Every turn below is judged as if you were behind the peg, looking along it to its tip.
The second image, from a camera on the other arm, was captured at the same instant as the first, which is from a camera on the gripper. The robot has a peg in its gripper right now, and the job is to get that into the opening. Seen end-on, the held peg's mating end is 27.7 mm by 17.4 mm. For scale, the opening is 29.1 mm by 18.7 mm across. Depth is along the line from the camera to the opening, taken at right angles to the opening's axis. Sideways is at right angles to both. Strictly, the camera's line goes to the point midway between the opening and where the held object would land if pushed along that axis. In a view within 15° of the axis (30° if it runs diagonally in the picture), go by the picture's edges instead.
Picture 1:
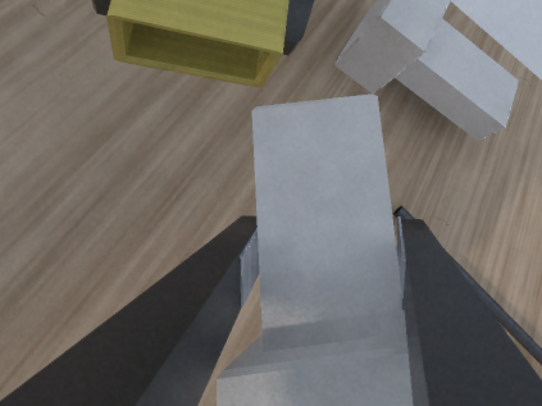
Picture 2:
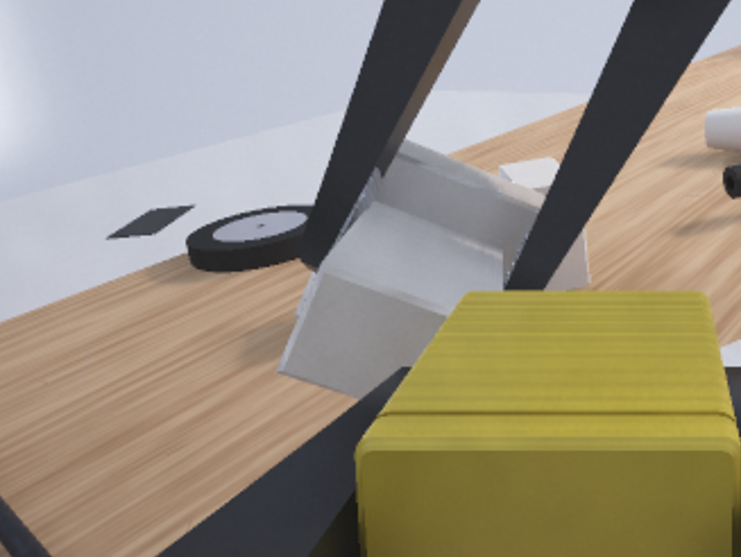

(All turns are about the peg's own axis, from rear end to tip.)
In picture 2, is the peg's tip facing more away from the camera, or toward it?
Toward

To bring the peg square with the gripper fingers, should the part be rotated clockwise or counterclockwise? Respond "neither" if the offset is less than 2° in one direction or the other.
neither
